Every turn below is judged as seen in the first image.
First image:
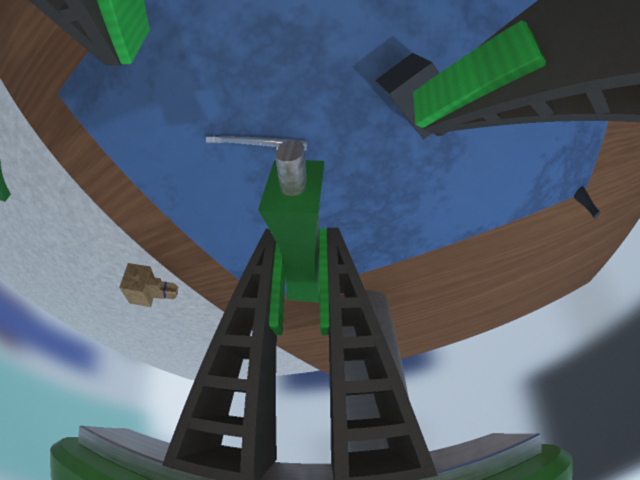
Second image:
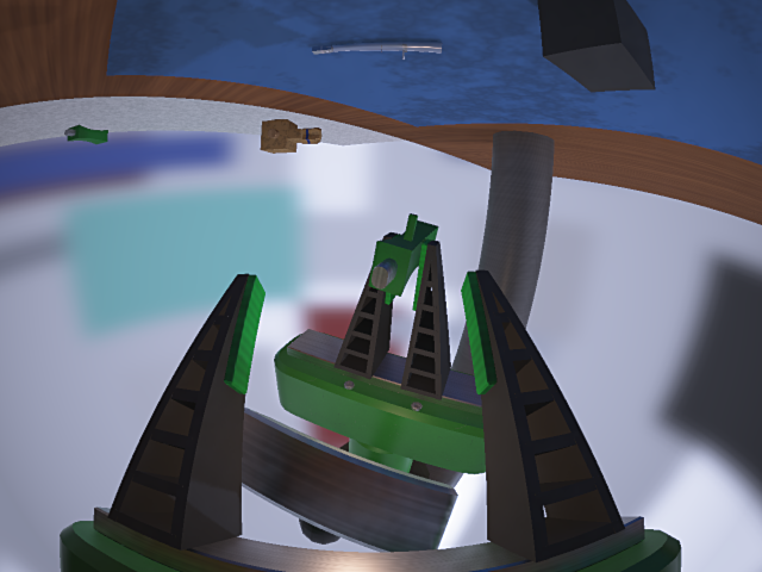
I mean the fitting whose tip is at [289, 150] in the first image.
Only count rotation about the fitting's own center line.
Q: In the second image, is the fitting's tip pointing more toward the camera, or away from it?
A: Toward
